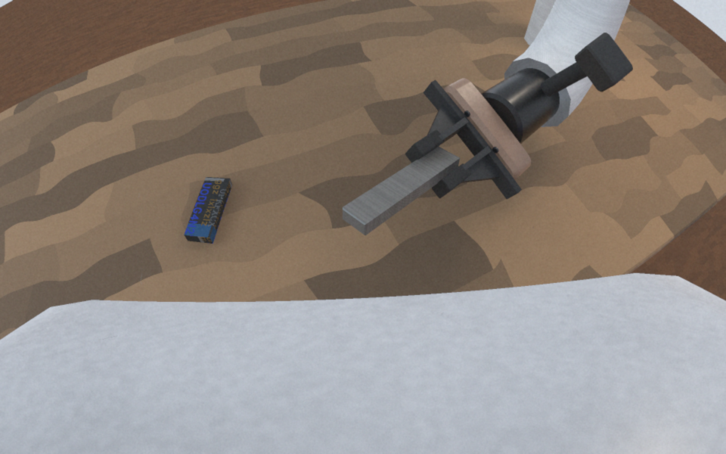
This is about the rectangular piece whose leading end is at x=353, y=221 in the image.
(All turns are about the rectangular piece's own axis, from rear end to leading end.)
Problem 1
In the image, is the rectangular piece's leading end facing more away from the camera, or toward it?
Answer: Toward
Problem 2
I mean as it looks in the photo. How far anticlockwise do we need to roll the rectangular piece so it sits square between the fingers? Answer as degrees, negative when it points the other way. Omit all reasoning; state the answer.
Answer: -31
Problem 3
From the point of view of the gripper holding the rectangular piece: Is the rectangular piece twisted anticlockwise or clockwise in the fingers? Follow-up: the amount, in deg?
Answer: 31° clockwise
